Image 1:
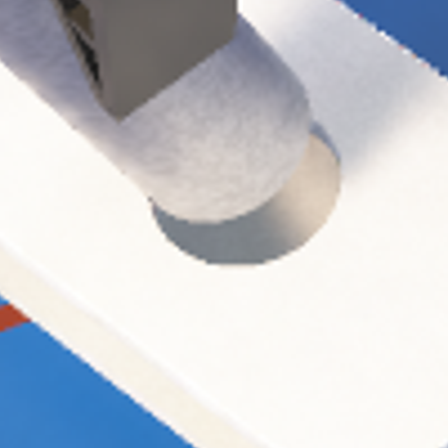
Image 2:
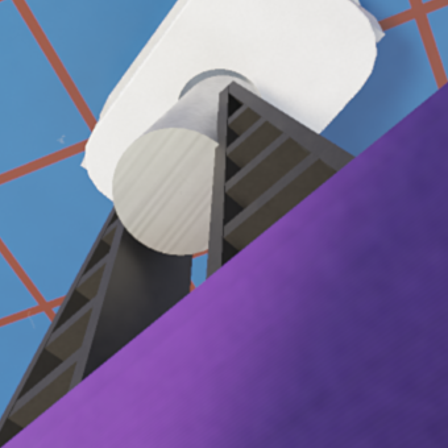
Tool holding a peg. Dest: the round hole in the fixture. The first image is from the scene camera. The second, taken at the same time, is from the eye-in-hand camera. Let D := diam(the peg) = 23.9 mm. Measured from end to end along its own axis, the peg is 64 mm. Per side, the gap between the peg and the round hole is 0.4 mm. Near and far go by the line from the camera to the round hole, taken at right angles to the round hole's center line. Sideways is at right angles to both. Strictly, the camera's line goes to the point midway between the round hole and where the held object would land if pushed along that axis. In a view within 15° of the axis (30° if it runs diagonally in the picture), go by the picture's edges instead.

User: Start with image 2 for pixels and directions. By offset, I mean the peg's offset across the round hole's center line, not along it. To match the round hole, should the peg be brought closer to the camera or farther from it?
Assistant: Farther
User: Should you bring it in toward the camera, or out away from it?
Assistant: Out away from it
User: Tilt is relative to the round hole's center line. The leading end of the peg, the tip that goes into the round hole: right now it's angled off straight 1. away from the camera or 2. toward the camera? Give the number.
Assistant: 1
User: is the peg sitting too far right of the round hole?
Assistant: yes
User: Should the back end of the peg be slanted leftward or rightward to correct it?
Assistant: It should be slanted rightward.
